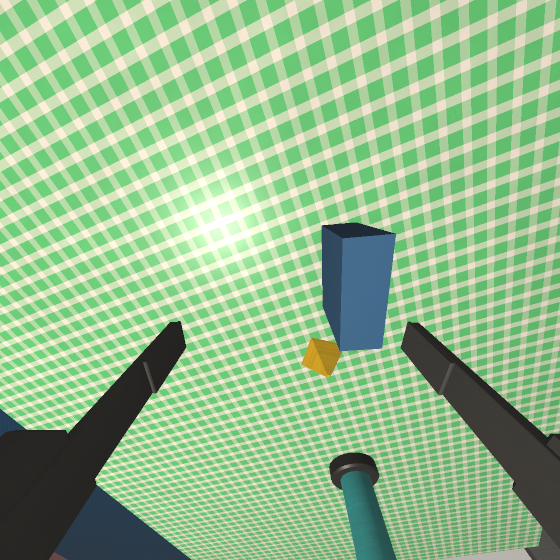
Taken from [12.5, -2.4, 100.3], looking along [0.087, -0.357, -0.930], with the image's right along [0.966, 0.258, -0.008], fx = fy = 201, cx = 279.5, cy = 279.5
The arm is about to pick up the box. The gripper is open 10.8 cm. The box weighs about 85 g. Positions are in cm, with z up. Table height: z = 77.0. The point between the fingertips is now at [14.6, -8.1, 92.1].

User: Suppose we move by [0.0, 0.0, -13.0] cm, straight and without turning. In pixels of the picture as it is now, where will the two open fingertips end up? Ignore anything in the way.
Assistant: [237, 261] and [336, 260]

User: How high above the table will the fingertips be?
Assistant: 2.2 cm

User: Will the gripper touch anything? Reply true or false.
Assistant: true
